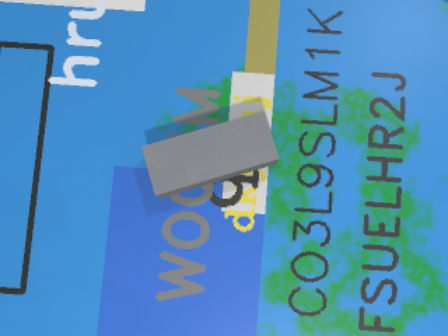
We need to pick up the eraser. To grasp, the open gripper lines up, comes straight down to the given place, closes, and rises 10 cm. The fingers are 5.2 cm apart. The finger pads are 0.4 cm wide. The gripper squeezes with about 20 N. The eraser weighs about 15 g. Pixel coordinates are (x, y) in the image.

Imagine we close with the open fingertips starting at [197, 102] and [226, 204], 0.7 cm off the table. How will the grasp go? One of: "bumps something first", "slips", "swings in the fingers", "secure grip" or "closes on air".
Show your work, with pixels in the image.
Way in: clear.
The fingers overlap it by 0.6 cm from their tips.
Width at the pads: 2.3 cm
Once gripped, the pads press on it head-on.
Weight: about 15 g
Center of mass: [211, 155], 0.0 cm horizontally from the middle of where it's gripped
The pads can hold that.
Answer: secure grip
